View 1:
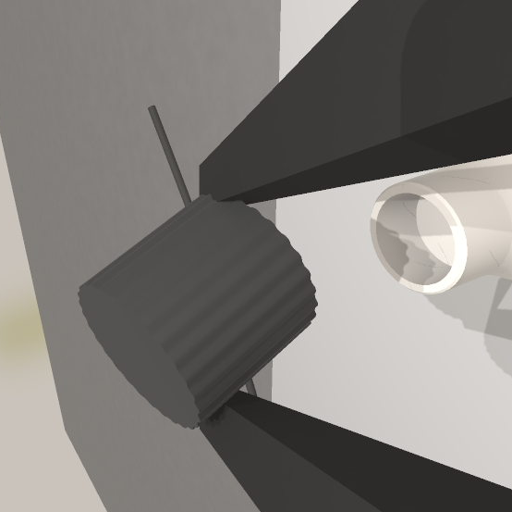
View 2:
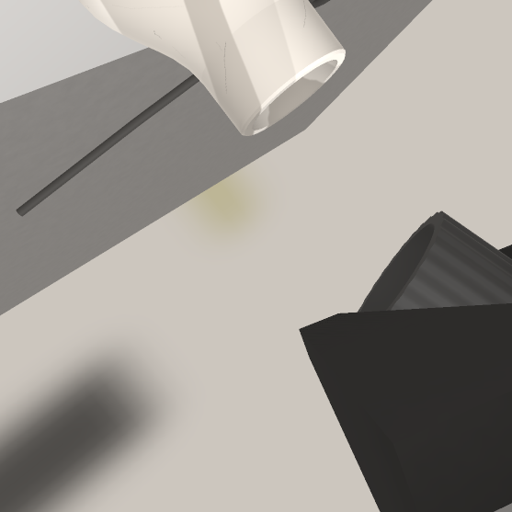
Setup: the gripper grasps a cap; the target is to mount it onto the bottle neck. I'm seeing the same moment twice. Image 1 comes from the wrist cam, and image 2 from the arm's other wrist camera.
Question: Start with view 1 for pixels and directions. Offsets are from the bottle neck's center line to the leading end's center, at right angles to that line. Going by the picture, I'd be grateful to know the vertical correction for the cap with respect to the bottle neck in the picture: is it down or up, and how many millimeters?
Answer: Down, 5.7 mm
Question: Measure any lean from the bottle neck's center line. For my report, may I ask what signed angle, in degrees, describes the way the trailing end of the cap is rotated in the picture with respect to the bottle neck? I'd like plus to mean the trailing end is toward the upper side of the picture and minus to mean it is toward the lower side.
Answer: -18°
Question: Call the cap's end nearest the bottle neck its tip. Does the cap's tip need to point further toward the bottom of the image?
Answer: Yes
